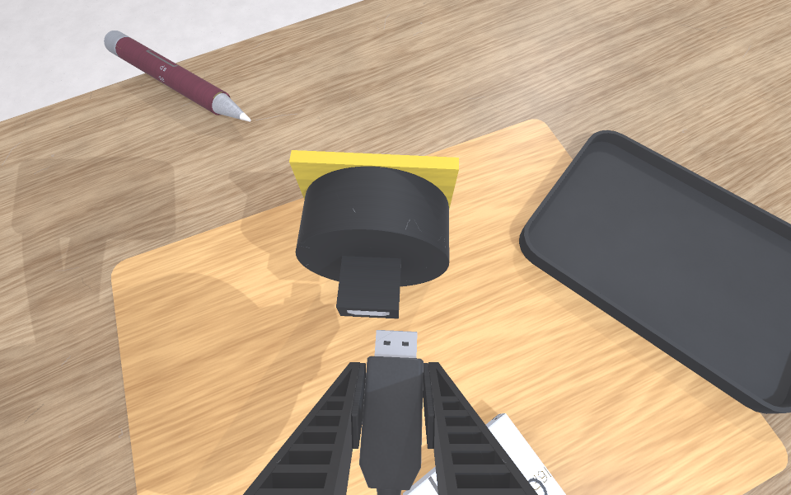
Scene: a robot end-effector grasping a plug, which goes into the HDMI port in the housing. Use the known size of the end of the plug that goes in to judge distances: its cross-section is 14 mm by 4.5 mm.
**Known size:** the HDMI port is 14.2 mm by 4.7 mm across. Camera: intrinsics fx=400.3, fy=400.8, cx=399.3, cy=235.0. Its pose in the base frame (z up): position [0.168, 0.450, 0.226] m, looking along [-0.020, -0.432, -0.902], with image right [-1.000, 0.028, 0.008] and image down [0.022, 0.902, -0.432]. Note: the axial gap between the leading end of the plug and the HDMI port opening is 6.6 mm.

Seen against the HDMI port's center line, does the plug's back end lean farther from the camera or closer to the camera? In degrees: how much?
2° farther
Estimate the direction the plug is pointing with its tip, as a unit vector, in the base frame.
[-0.08, -1.00, 0.03]
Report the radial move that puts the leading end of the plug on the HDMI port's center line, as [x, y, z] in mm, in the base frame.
[10.5, -0.8, -2.4]
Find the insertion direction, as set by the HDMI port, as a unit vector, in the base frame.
[-0.08, -1.00, 0.00]
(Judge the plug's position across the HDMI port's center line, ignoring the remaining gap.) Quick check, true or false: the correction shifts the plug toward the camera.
False
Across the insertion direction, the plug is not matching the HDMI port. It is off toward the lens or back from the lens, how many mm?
Toward the lens, 3 mm.
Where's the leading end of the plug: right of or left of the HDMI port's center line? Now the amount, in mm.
10 mm right
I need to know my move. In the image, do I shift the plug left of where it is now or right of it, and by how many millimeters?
Left of it, 10 mm
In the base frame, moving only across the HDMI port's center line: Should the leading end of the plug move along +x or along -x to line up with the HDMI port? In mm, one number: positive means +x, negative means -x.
11
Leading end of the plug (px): [396, 331]
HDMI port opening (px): [368, 313]
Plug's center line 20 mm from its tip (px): [393, 393]
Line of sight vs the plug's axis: 80°
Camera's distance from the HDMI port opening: 14.7 cm
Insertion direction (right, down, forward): [0.05, -0.90, 0.43]
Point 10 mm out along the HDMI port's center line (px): [366, 341]
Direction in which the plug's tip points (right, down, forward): [0.05, -0.92, 0.40]
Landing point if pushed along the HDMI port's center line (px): [397, 312]
